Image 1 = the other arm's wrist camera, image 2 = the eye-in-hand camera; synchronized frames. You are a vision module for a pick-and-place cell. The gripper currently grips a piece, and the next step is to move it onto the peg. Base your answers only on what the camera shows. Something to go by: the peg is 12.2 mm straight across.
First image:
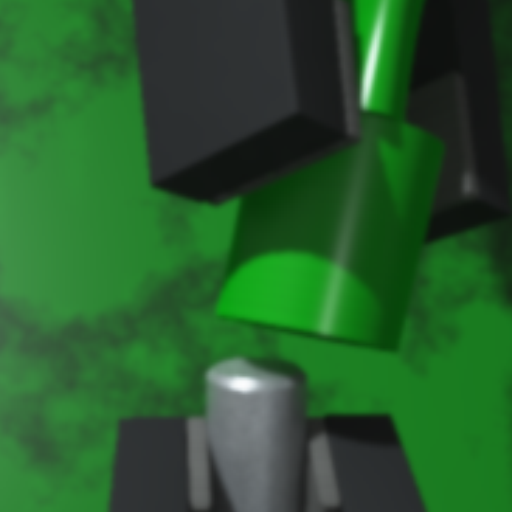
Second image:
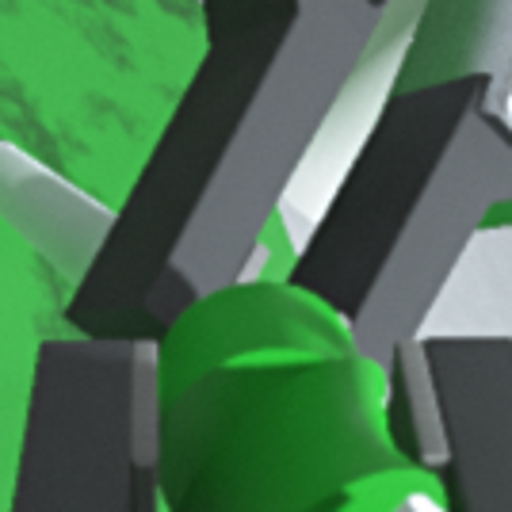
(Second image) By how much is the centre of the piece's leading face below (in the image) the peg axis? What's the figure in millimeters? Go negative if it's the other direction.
-3.6
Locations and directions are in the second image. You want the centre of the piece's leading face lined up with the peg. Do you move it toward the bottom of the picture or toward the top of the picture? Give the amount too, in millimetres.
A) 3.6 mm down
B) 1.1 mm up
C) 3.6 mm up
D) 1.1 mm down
A
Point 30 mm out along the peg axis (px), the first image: (261, 103)
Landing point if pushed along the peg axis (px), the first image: (304, 367)
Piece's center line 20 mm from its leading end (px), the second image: (273, 449)
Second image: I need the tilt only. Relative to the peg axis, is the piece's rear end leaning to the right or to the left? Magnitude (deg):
17.5° left
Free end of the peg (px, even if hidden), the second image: (278, 395)
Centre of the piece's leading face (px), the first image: (305, 335)
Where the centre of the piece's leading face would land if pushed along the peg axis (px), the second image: (243, 367)
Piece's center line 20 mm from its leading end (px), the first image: (342, 165)
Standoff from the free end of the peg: 3.9 mm
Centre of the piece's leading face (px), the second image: (257, 378)
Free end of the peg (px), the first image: (257, 368)
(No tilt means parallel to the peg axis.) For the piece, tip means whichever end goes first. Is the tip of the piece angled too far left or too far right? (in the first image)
Too far left
